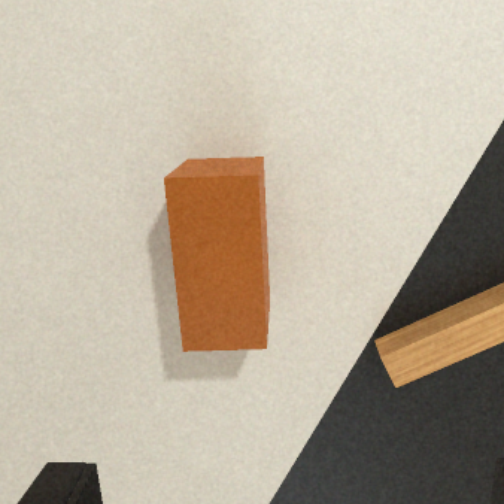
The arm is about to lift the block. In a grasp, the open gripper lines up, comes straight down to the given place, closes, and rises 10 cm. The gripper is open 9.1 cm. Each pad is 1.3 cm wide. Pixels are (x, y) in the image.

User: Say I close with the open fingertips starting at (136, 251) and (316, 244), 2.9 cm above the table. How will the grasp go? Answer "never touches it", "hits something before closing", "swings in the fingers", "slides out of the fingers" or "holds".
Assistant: holds
